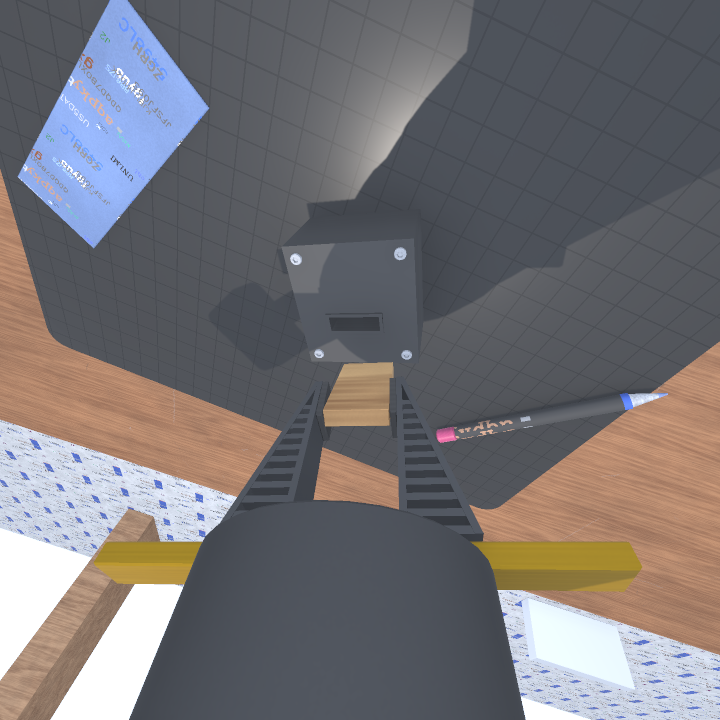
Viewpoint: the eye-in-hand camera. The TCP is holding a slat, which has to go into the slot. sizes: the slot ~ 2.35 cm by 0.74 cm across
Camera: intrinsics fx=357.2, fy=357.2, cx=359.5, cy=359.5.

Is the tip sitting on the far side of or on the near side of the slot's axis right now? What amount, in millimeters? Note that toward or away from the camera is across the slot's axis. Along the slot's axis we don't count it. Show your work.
Tip at [368, 369], slot at [354, 324]
Gap along the axis ≈ 12.3 mm
Pushed straight in, it lands at [373, 353]
Its miss has a component of 21.7 px to the far side
Scale that way ≈ 1.7 px/mm
Offset = 21.7 / 1.7 = 12.8 mm
Answer: far side, 12.8 mm
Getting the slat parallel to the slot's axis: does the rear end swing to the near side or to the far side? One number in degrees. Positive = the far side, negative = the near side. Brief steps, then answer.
If it were straight, the slat would be seen about 41° from end-on
It's seen about 22° from end-on
Its rear end leans 41 - 22 = 19° to the near side, so its tip points to the far side
Answer: +19
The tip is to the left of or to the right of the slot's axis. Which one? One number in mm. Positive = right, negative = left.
+12.8
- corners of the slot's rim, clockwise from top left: [328, 317], [378, 317], [380, 330], [331, 331]
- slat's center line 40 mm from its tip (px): [358, 409]
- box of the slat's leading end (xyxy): [344, 362, 393, 376]
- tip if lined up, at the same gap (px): [348, 339]
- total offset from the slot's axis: 18.1 mm
